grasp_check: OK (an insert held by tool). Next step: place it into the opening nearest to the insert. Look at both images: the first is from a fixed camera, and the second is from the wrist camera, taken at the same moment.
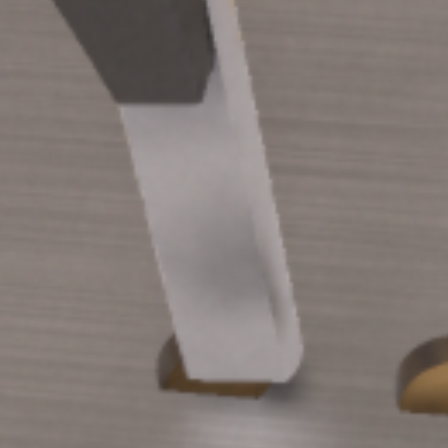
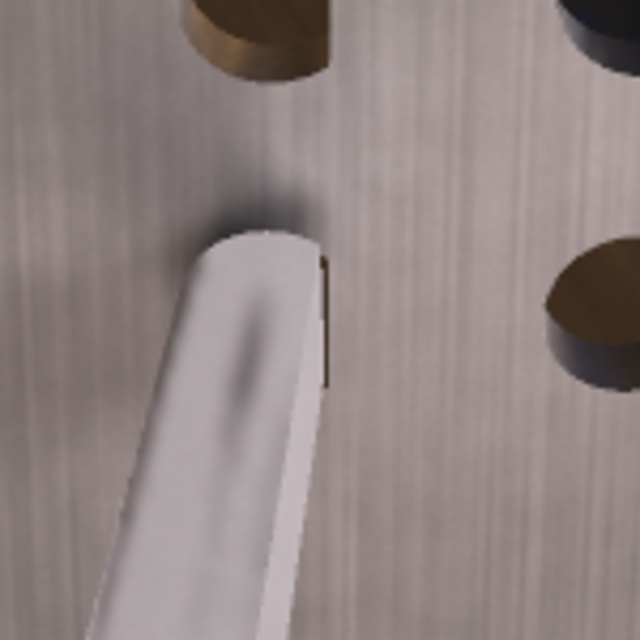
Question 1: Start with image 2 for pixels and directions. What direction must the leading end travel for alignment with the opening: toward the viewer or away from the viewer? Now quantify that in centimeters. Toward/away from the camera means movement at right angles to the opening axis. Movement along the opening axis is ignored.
0.36 cm away
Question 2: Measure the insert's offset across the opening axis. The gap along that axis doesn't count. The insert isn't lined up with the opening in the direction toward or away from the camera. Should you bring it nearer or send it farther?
Farther
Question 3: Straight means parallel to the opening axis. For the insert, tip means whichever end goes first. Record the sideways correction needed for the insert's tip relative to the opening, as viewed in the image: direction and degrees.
Left, 5°
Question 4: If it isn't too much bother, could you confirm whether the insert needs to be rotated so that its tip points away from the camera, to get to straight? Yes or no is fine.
Yes
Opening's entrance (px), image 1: (216, 364)
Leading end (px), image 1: (244, 357)
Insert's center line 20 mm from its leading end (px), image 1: (218, 245)
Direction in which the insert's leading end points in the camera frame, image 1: [0.12, 0.77, 0.63]
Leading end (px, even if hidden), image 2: (271, 302)
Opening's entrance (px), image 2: (274, 326)
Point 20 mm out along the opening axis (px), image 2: (261, 512)
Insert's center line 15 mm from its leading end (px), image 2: (243, 447)
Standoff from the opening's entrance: 0.19 cm
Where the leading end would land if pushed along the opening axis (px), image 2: (272, 287)
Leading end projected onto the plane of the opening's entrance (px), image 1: (245, 366)
